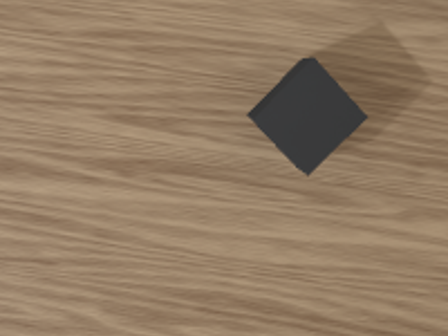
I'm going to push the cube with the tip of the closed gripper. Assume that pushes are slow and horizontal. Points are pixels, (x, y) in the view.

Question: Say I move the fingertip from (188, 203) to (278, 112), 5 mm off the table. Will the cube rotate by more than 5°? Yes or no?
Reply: Yes
